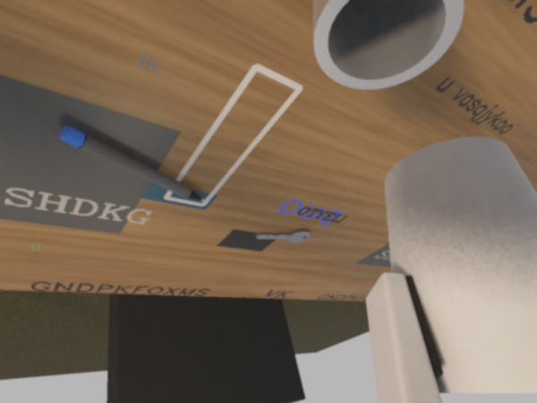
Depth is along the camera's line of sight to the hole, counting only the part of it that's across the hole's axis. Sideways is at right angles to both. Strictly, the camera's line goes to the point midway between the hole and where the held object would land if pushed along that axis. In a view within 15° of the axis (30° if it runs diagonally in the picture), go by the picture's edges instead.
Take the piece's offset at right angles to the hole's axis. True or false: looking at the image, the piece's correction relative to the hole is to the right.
False

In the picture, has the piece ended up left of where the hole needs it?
No

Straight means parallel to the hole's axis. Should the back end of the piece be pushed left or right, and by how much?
Left, 4°

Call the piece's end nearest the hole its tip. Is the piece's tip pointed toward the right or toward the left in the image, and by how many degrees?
Toward the left, 4°

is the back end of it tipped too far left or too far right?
right

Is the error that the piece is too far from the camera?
Yes

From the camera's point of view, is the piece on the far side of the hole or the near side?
The far side

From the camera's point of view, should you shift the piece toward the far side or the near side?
The near side
